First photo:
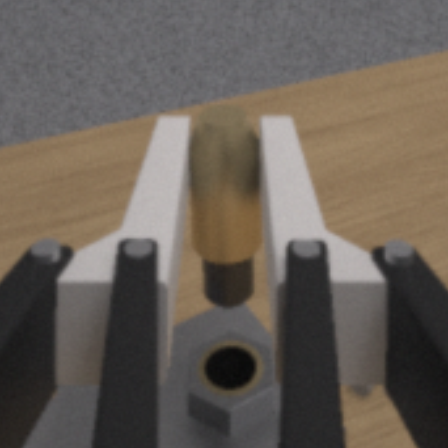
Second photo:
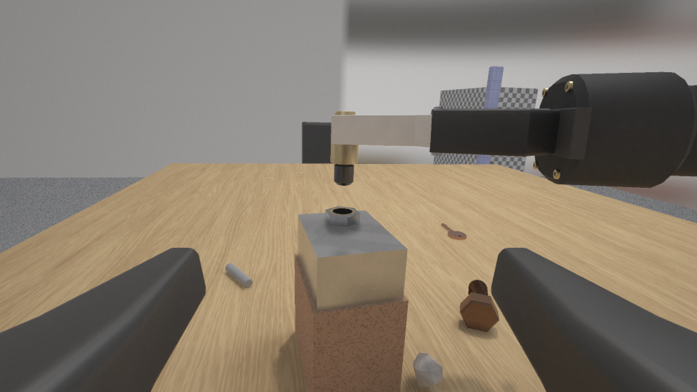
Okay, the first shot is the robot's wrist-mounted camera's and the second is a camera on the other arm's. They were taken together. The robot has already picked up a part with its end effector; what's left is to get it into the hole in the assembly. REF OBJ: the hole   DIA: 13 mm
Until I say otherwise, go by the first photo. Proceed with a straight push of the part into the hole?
Yes. It's lined up and straight, so push it straight in.
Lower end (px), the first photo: [229, 295]
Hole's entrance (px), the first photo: [230, 367]
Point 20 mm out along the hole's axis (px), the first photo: [228, 287]
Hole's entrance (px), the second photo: [342, 211]
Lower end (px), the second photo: [343, 184]
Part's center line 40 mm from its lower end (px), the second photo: [345, 119]
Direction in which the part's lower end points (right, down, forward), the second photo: [-0.03, 0.96, 0.27]
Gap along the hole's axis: 18 mm
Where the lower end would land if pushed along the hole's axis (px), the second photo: [342, 211]
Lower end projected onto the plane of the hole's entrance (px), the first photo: [231, 367]
